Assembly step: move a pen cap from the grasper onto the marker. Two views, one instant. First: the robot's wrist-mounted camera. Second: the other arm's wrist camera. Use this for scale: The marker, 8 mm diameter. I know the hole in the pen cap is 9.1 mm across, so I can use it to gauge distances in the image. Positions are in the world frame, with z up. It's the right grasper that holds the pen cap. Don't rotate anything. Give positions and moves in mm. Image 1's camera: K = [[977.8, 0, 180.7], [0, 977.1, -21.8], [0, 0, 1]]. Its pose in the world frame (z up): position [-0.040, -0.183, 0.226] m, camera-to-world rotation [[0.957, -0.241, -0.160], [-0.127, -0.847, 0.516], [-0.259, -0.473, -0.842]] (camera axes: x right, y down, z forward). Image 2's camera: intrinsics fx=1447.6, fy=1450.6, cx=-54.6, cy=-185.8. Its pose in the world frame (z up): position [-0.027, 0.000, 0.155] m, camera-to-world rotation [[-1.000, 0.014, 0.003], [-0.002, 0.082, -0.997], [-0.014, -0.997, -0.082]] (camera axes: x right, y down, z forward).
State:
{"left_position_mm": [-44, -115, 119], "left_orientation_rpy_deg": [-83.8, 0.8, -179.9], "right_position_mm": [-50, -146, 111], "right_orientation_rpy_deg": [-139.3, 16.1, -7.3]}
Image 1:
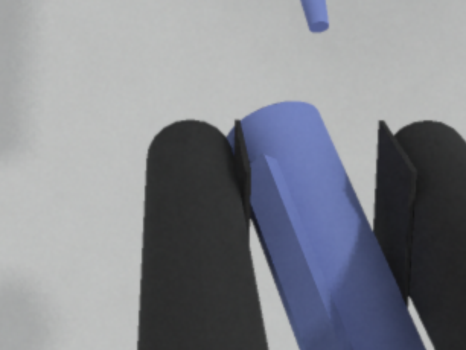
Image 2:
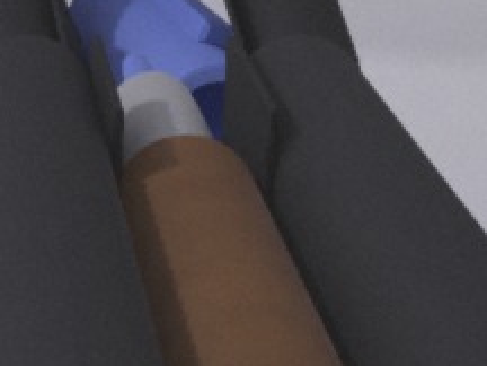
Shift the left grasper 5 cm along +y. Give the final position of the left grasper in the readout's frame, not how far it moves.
[-44, -65, 119]
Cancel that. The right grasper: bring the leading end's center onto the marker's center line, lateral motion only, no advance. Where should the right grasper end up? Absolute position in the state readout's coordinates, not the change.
[-41, -145, 120]
